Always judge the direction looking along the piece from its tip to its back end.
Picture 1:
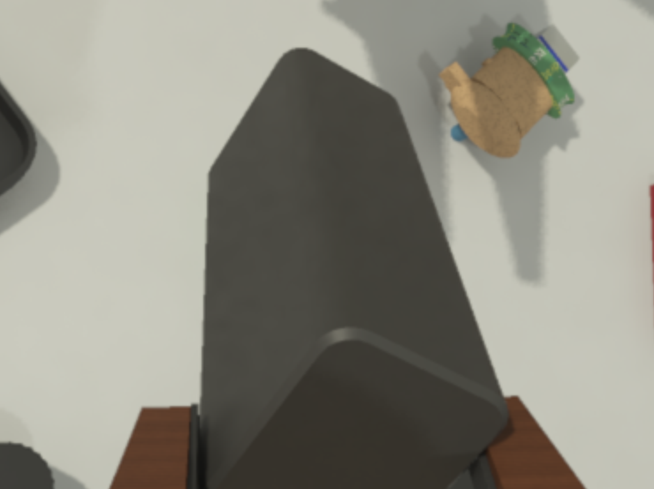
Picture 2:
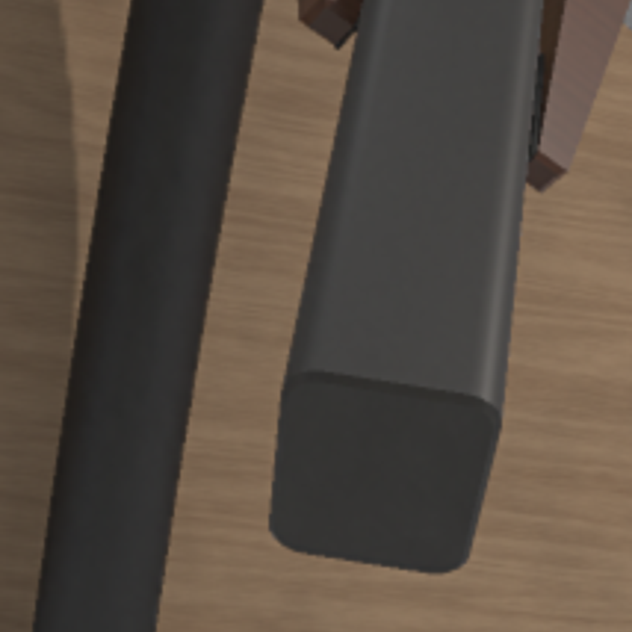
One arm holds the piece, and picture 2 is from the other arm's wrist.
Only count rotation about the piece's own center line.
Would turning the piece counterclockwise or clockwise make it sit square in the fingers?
Clockwise
